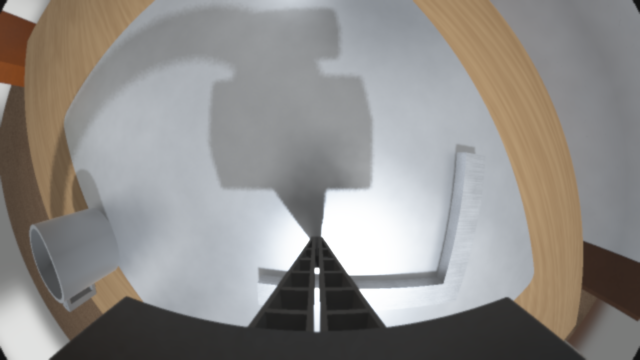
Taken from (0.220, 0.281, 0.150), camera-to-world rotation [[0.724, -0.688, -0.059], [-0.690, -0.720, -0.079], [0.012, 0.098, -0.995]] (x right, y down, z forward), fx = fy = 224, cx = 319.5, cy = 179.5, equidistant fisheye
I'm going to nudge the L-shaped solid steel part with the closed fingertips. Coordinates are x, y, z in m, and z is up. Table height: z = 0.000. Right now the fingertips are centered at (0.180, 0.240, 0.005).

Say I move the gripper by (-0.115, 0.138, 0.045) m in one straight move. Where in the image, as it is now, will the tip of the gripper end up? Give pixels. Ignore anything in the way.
(82, 215)

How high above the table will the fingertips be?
0.051 m

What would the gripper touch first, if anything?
Nothing

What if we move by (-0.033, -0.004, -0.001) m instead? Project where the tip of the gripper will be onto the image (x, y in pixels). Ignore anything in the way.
(287, 273)
